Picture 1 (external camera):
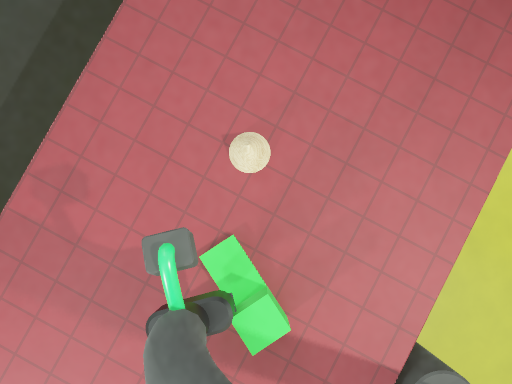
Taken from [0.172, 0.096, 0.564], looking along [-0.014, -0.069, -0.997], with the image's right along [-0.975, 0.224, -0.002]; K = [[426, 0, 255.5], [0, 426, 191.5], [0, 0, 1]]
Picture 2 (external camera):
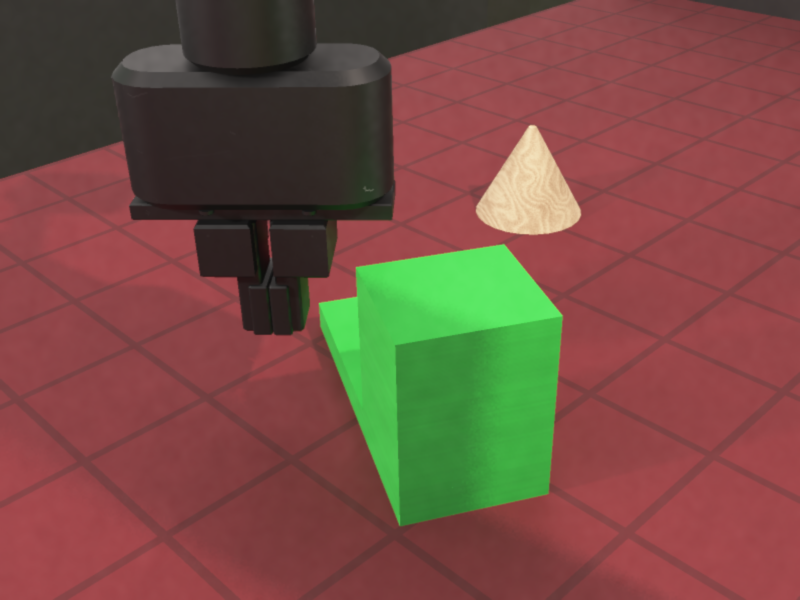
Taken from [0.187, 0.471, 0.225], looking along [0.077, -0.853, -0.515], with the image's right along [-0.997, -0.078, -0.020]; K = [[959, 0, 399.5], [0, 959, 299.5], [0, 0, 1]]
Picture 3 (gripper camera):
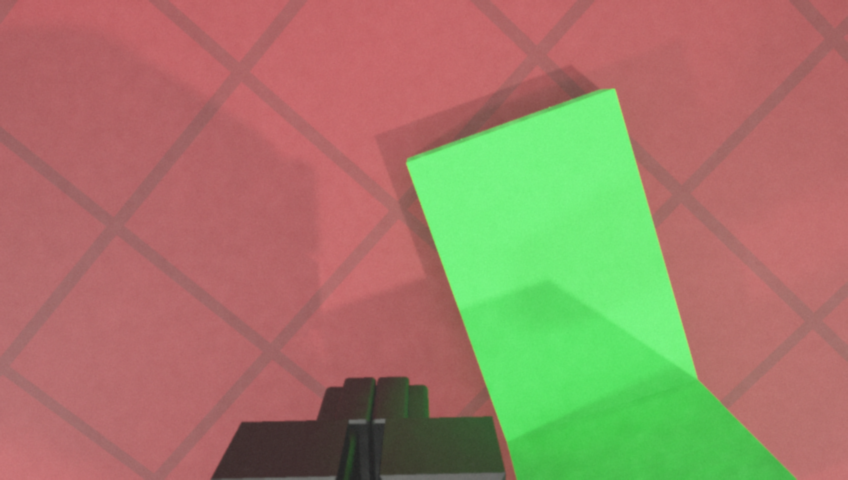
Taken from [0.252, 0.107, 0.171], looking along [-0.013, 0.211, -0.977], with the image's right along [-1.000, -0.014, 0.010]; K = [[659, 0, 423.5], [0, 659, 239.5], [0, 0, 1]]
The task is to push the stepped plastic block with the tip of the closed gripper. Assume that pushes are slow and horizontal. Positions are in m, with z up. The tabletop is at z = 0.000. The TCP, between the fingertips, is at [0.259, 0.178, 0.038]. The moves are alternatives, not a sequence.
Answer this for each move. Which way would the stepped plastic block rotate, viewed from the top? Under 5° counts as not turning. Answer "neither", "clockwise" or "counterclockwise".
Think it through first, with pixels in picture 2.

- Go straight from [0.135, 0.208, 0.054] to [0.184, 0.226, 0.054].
Center of mass: [440, 375]
Path: [636, 337] to [485, 364]
Looking along the push, its line passes 0.032 m left of the center of mass.
Pushing on the left turns it clockwise.
Answer: clockwise

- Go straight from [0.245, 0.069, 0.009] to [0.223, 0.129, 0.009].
Center of mass: [440, 375]
Path: [355, 250] to [389, 318]
The line of the push goes through the center of mass.
That leaves almost no lever to turn it.
Answer: neither

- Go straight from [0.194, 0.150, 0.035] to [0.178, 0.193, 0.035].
Center of mass: [440, 375]
Path: [457, 292] to [500, 357]
Looking along the push, its line passes 0.021 m left of the center of mass.
Pushing on the left turns it clockwise.
Answer: clockwise
